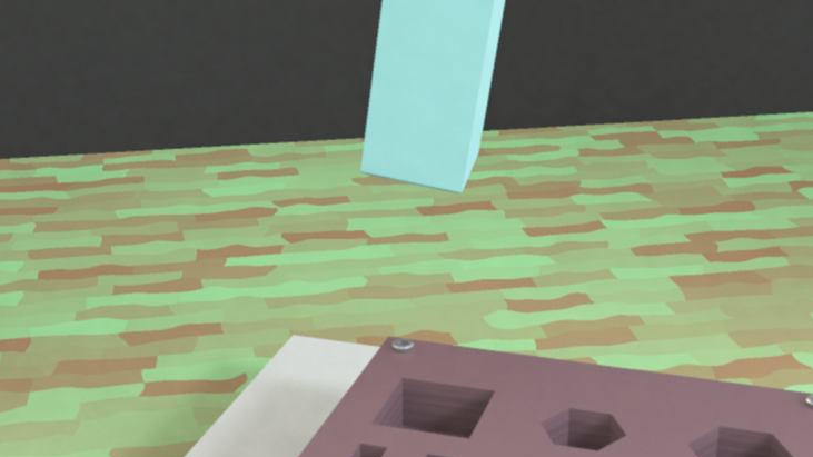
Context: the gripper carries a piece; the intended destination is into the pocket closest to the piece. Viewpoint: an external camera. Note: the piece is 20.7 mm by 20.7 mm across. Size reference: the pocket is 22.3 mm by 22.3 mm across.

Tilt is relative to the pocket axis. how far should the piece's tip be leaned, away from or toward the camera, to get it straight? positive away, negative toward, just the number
-5°
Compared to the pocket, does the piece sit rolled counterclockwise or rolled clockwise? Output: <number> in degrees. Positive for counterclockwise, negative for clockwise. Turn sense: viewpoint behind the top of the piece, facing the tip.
+6
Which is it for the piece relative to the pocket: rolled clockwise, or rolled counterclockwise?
counterclockwise
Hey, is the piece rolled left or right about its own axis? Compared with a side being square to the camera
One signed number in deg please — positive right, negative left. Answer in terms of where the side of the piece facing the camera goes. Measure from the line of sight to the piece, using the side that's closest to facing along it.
-8
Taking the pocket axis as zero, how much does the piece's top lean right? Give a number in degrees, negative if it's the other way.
+8
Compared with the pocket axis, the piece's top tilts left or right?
right
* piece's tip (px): (420, 166)
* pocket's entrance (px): (434, 406)
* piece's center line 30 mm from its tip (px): (441, 26)
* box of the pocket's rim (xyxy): [370, 377, 495, 438]
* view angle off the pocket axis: 61 degrees
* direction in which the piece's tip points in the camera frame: [-0.14, 0.85, 0.50]
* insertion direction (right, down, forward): [0.00, 0.90, 0.43]
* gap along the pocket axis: 56 mm
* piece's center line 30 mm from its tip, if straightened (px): (419, 20)
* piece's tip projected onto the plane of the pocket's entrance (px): (421, 406)
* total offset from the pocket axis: 3 mm
